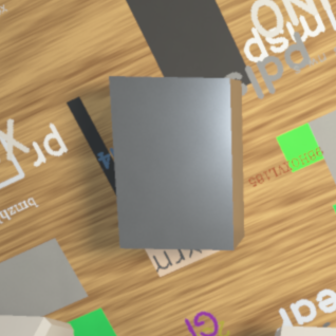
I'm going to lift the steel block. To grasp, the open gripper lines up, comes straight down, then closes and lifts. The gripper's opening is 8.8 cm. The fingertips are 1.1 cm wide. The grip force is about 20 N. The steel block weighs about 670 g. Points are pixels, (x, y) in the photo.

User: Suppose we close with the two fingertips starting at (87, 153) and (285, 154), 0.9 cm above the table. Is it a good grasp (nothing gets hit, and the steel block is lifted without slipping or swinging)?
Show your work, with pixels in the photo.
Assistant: Way in: clear.
The fingers overlap it by 1.6 cm from their tips.
Width at the pads: 4.8 cm
Once gripped, the pads press on it head-on.
Weight: about 670 g
Center of mass: (182, 162), 0.4 cm horizontally from the middle of where it's gripped
The pads can hold that.
Answer: Yes.
